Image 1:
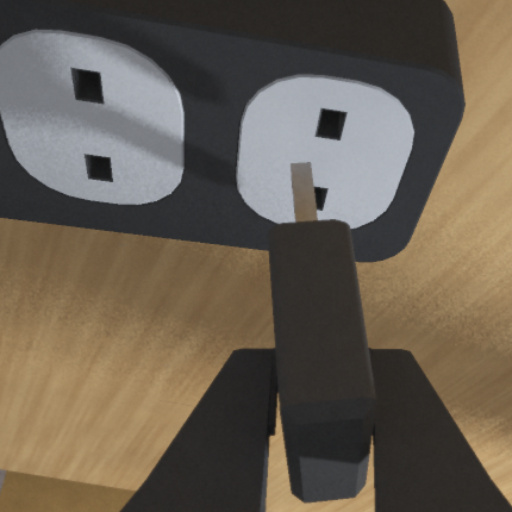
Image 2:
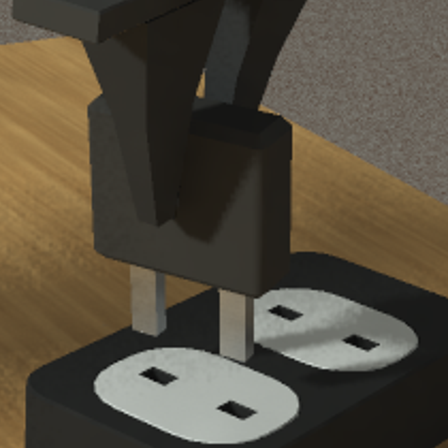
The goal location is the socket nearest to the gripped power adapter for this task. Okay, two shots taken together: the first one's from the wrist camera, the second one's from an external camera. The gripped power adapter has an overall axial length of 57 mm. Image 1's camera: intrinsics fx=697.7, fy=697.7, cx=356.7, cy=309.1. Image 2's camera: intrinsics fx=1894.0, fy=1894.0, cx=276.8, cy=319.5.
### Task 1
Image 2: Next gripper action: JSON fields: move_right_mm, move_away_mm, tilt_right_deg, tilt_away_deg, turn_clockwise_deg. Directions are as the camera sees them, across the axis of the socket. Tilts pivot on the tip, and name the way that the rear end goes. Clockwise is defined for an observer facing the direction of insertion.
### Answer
{"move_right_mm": 1.8, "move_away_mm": -5.3, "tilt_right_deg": 4, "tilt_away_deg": 6, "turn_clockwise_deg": 10}

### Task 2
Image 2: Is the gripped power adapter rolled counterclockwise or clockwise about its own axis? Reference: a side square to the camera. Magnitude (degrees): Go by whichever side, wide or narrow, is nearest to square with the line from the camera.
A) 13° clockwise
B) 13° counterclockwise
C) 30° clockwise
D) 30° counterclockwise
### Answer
C
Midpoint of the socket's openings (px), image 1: [321, 163]
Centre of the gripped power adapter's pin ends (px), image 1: [302, 209]
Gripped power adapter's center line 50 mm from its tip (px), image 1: [326, 429]
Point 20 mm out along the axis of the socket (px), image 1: [319, 236]
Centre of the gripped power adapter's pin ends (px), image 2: [192, 343]
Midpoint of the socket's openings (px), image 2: [197, 392]
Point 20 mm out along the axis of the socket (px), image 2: [203, 310]
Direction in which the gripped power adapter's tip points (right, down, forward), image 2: [-0.01, 0.86, 0.52]
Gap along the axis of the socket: 9.4 mm
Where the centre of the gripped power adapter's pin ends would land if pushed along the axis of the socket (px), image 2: [190, 381]
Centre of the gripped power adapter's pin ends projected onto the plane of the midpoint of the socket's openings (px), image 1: [304, 176]
